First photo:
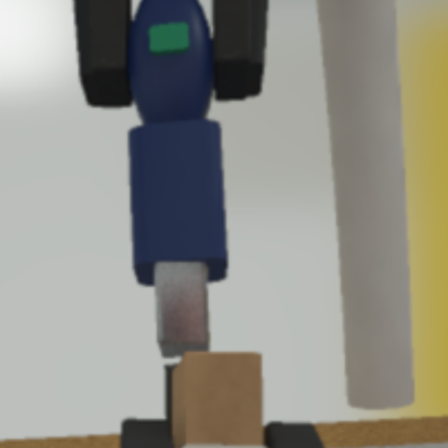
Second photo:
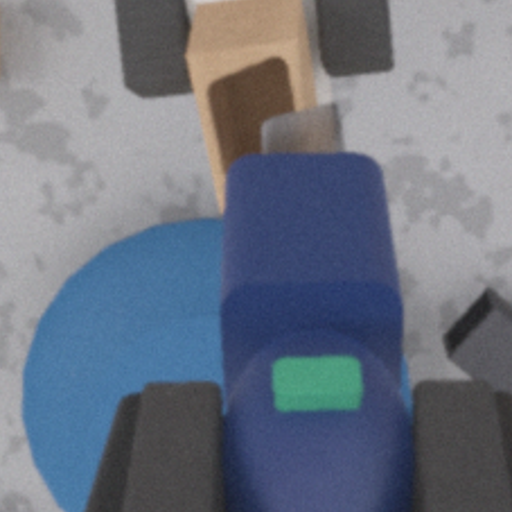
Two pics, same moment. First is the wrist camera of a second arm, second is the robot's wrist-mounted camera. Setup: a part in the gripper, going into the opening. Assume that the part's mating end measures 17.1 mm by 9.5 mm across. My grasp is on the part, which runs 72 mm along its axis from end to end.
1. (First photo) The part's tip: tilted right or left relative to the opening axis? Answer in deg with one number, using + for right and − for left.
2

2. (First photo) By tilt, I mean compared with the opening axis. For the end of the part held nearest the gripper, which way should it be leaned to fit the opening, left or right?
right

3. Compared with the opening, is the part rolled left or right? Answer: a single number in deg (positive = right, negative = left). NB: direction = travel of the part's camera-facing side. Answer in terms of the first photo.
-8

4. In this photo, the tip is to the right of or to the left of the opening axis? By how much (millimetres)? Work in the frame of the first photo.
left, 5 mm

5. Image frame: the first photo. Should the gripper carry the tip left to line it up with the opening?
no

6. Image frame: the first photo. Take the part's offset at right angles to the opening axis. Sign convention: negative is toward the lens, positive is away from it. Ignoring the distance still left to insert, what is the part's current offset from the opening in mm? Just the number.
3
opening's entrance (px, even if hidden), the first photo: [214, 361]
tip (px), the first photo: [184, 350]
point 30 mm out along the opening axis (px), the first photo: [213, 201]
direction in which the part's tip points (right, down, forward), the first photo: [0.03, 0.99, -0.13]
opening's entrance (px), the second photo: [257, 131]
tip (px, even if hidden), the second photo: [302, 167]
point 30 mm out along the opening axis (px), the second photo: [244, 265]
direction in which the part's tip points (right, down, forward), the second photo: [-0.04, -0.65, 0.76]
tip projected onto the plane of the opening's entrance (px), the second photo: [302, 157]
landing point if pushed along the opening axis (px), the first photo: [184, 364]

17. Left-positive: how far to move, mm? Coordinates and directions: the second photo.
6 mm
